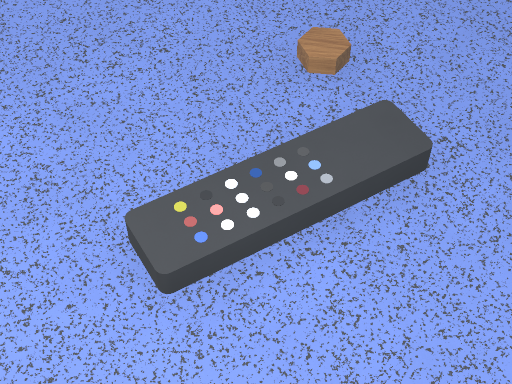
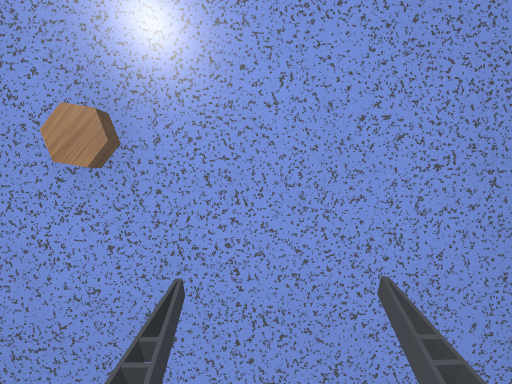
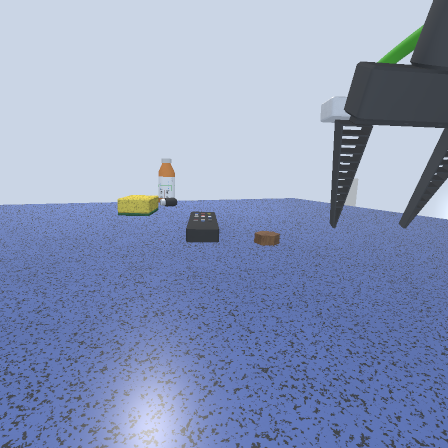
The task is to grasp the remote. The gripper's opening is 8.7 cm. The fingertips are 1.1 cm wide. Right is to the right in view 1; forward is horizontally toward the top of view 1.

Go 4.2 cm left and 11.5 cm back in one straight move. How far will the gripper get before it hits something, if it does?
All the way
